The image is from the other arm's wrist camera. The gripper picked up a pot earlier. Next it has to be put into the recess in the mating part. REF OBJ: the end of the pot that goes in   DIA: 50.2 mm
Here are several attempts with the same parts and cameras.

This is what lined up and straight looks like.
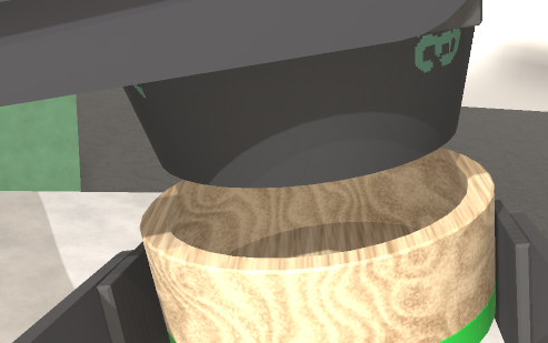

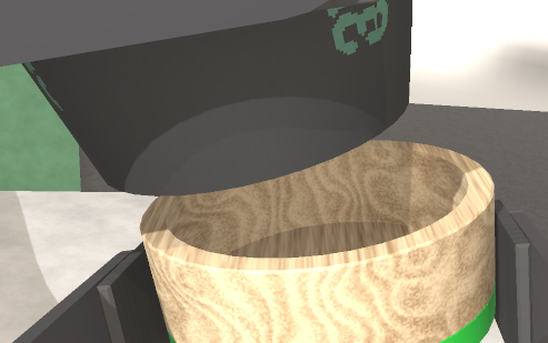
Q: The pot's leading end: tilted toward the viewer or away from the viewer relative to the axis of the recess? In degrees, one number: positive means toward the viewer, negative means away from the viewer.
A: -1.9

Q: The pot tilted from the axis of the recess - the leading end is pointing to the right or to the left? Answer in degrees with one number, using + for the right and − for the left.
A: 6.3

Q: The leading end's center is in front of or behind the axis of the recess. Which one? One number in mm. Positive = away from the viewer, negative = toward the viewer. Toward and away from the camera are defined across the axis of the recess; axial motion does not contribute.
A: -4.7
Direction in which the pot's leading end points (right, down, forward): [0.19, 0.82, 0.54]

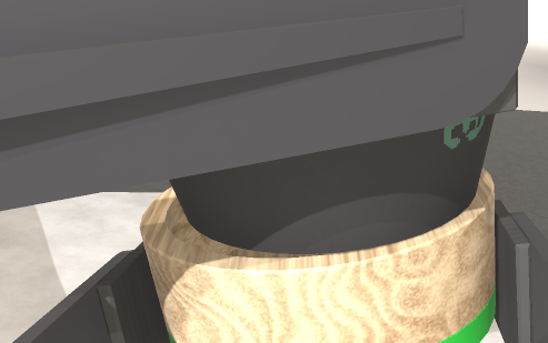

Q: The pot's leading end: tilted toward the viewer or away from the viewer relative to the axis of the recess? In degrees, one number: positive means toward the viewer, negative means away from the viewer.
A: -1.3

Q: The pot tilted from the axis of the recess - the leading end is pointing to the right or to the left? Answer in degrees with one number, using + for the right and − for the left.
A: -1.7

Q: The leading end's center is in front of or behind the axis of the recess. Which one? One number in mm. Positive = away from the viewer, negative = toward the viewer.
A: -2.4
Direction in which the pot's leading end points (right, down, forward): [0.06, 0.85, 0.52]

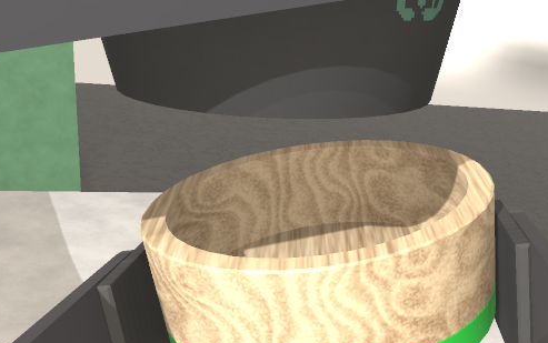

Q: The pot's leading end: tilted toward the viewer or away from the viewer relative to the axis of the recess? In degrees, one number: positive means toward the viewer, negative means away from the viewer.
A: 3.5

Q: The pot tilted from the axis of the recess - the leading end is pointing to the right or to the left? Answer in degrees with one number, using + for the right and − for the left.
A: -9.1

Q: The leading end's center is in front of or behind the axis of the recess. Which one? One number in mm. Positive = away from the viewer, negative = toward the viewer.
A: -0.3
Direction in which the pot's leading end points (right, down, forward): [-0.06, 0.90, 0.43]

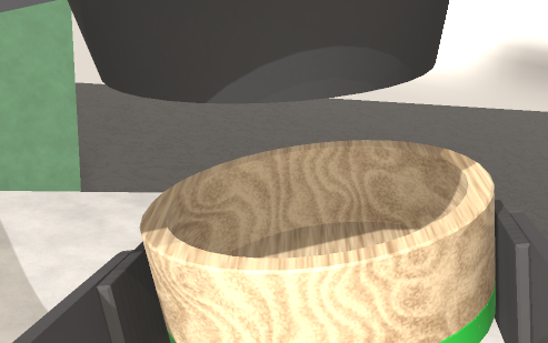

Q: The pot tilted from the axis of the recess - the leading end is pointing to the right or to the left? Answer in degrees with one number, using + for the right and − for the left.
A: -4.1

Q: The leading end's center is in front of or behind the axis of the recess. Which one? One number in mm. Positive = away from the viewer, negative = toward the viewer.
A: -6.0
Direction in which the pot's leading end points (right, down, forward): [0.02, 0.86, 0.51]

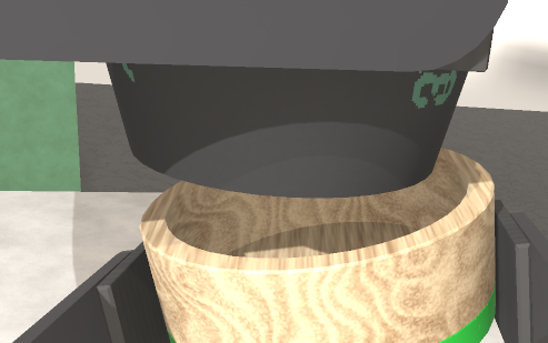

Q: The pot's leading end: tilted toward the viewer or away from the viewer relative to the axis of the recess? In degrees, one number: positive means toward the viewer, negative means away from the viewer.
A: 1.5

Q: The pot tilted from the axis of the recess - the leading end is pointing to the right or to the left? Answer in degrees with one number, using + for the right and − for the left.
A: -11.0

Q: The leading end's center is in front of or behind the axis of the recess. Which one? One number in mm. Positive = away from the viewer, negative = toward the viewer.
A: -1.3
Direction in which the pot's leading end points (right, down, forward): [-0.10, 0.88, 0.46]

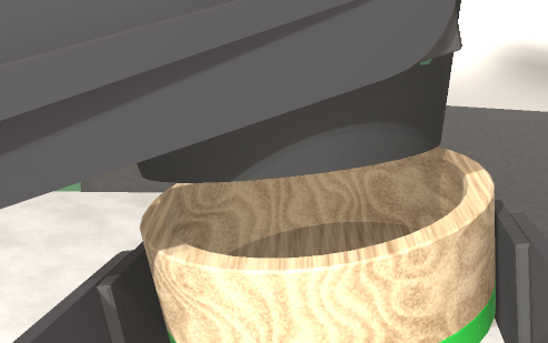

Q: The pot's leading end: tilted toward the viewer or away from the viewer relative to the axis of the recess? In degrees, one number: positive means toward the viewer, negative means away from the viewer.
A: 10.4

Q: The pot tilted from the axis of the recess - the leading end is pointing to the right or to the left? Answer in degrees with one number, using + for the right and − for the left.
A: -1.1

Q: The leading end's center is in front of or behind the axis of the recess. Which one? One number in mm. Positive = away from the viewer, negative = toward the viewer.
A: -1.2
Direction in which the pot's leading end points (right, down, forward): [0.09, 0.94, 0.34]

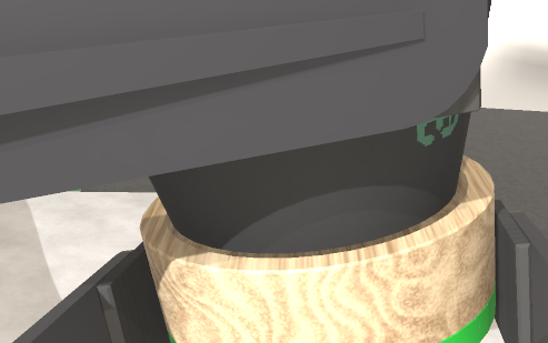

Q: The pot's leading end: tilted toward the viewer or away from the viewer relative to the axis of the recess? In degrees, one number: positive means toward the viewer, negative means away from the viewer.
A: 0.0

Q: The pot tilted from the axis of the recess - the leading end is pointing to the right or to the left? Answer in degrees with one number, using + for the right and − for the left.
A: -0.1

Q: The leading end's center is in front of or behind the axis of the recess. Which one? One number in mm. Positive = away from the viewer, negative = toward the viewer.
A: -0.2
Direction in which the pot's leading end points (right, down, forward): [0.09, 0.86, 0.50]
